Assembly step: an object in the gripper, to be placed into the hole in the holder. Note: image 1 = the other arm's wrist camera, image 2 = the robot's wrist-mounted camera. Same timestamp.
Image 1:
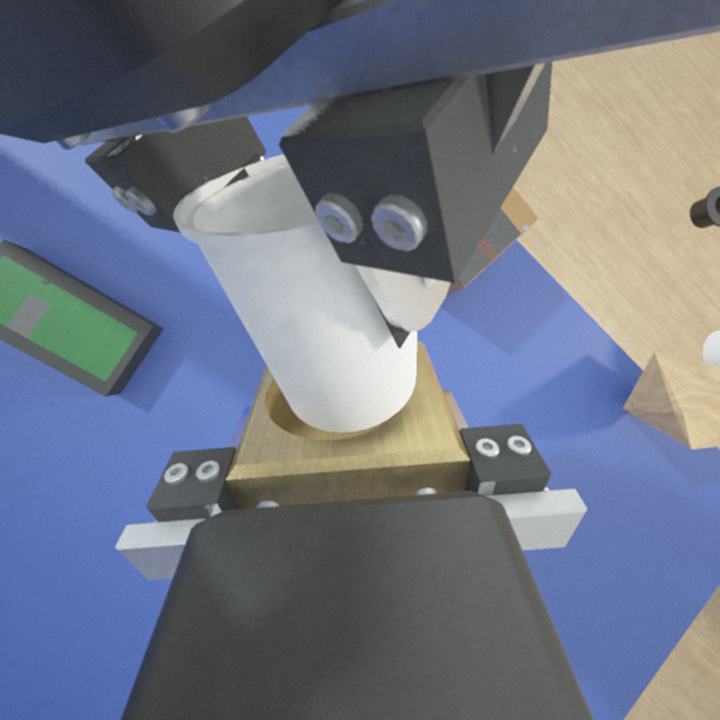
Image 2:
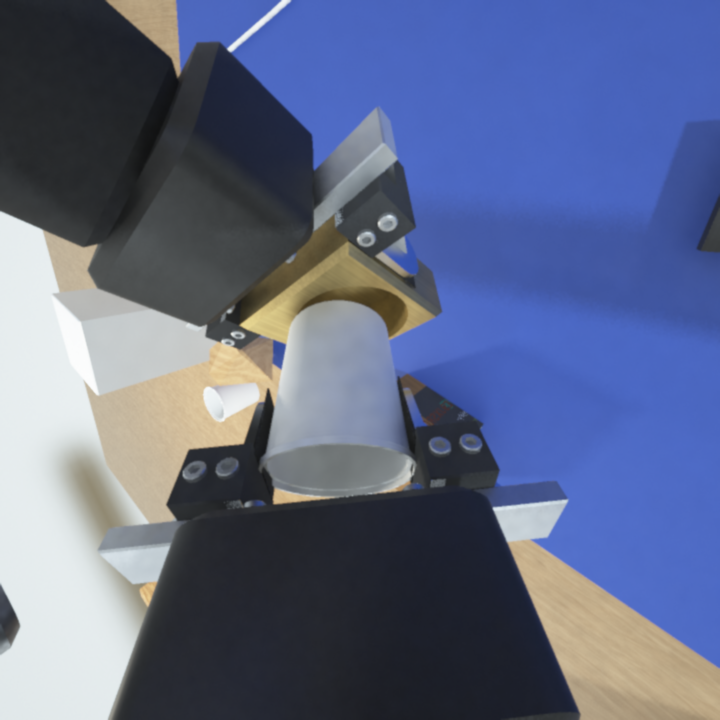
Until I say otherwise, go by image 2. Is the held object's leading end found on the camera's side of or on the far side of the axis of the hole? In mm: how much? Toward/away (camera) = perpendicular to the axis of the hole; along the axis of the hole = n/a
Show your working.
Image 2: leading end at (338, 336), hole at (352, 321)
Image 1: leading end at (350, 377), hole at (336, 387)
Let g be the gap along the axis, d the offset away from image 2's camera, and s the offset to the right in image 2
s ≈ -6.2 mm
In image 2 it looks 5.4 mm out along the axis: 0.84 g + 0.54 d + 0.01 s = 5.4
In image 1 it looks 4.5 mm across the axis (right is positive): 0.73 d - 0.68 s = 4.5
Solving: g = 6.3 mm, d = 0.4 mm
So: 0.4 mm to the far side

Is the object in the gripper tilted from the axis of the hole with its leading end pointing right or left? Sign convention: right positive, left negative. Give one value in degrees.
+3

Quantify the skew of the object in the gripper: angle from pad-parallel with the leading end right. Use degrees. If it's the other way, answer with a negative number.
+3

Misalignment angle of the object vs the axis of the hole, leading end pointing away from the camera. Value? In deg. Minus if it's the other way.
+11
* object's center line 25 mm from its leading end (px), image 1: (333, 310)
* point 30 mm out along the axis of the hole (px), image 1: (324, 300)
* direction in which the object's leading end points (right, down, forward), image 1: [0.15, 0.71, 0.69]
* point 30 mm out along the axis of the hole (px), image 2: (359, 390)
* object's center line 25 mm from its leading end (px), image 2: (338, 389)
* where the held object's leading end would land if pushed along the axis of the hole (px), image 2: (337, 323)
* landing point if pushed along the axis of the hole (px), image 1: (352, 393)
